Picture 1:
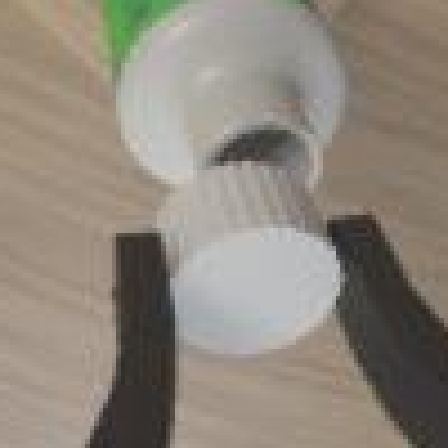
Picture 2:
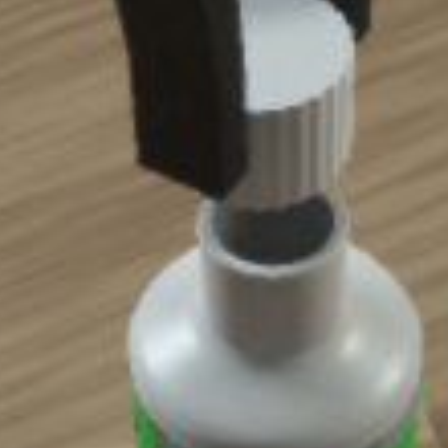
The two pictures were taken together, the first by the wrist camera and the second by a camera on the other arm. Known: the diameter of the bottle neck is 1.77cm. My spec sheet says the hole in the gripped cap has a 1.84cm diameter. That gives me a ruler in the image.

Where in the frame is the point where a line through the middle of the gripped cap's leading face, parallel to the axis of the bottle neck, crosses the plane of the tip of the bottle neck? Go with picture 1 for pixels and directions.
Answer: (226, 201)
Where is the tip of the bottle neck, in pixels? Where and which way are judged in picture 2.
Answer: (273, 220)
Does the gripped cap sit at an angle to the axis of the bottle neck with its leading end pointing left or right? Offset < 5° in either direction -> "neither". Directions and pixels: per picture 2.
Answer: neither
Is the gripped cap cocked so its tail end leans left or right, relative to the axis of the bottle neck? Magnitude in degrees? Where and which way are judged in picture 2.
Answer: 0°
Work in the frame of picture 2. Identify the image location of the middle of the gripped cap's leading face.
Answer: (257, 143)
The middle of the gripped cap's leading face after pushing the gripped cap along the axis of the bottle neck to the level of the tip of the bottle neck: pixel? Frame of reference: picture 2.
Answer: (258, 181)
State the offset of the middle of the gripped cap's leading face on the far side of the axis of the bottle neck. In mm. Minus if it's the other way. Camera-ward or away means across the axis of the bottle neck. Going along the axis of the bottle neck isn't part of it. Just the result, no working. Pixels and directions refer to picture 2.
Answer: +6.5
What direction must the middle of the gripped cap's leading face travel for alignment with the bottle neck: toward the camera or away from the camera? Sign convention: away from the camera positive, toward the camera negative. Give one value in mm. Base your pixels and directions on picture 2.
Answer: -6.5
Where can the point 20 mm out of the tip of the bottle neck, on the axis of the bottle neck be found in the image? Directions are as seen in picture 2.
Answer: (271, 94)
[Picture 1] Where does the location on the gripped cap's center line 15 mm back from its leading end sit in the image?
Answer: (254, 293)
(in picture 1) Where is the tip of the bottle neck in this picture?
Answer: (262, 171)
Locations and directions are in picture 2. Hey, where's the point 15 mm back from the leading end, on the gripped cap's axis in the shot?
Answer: (255, 46)
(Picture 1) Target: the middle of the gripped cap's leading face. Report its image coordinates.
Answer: (234, 226)
